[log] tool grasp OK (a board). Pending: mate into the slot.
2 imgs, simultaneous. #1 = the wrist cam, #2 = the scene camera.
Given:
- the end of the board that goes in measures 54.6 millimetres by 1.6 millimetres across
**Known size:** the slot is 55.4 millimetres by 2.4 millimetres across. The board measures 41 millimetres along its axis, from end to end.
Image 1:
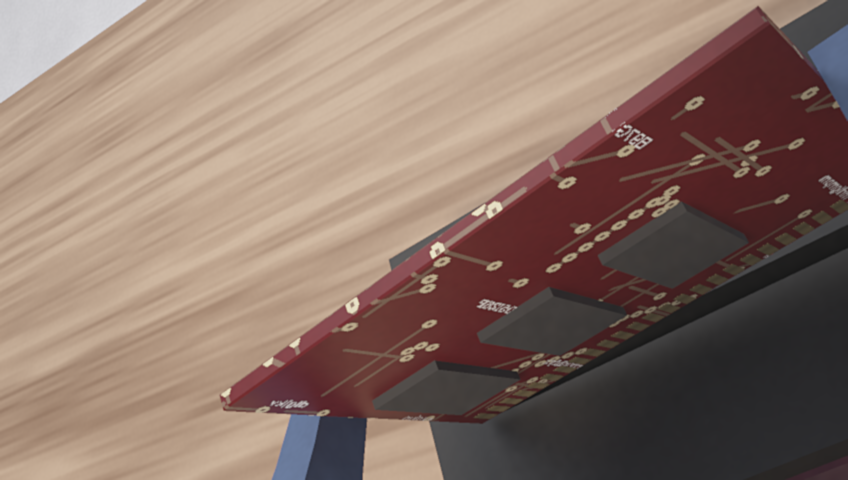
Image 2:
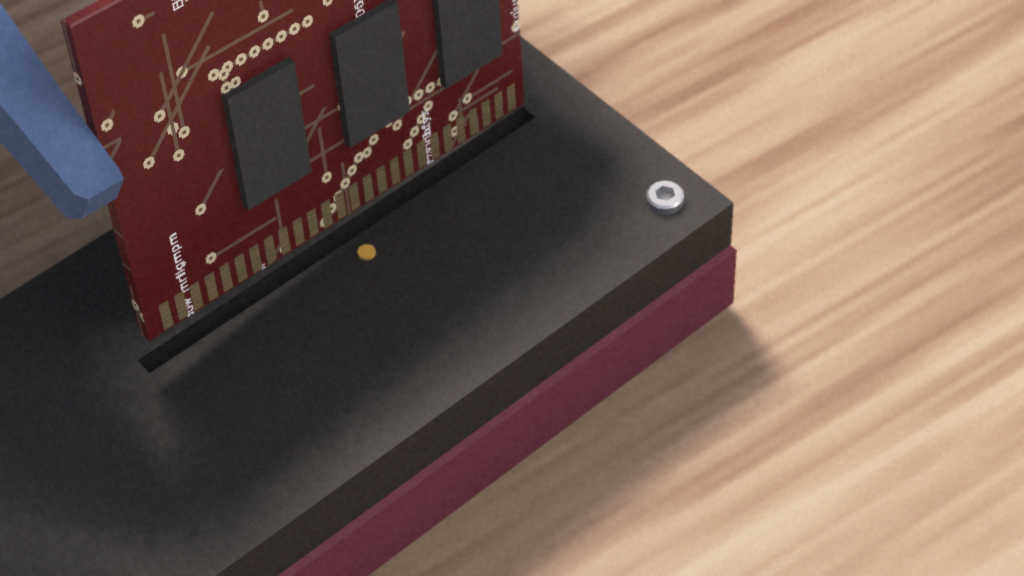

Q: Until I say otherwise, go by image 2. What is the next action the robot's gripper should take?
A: Tilt the board's tail end 7° towards the camera, pivoting on its leading end. Roll it 3° clockwise, as seen from its tail end. Then push it straight in.
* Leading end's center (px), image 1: [668, 307]
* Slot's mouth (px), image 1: [681, 316]
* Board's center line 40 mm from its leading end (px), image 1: [455, 243]
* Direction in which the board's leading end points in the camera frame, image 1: [0.61, 0.18, 0.77]
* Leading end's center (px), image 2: [343, 213]
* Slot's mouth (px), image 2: [345, 233]
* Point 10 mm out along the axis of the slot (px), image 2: [335, 174]
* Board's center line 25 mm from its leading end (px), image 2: [316, 33]
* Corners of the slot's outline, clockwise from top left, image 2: [137, 360], [522, 106], [535, 117], [149, 373]
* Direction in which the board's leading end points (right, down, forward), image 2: [0.05, 0.72, 0.69]
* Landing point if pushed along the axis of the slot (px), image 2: [346, 233]
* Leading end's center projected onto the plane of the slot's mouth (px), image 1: [680, 315]
